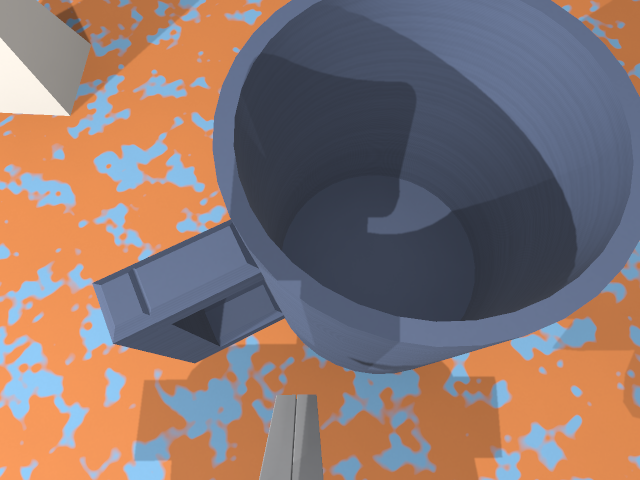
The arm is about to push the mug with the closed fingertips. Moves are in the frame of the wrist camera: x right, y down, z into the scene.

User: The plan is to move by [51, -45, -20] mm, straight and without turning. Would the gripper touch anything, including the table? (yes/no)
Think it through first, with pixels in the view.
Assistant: Path of the gripper's tip: [297, 418] to [584, 205]
Height above the table: 43 mm to 76 mm
After 16 mm, a finger hits the mug at [373, 352].
Answer: yes

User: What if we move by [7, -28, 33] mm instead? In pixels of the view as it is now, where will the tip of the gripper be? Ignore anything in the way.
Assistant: [327, 279]

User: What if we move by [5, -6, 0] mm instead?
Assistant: [319, 391]

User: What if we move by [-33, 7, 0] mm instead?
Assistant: [149, 450]

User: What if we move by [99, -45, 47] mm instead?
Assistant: [608, 223]

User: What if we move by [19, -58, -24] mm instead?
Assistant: [406, 131]

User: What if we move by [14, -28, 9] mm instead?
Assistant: [356, 287]
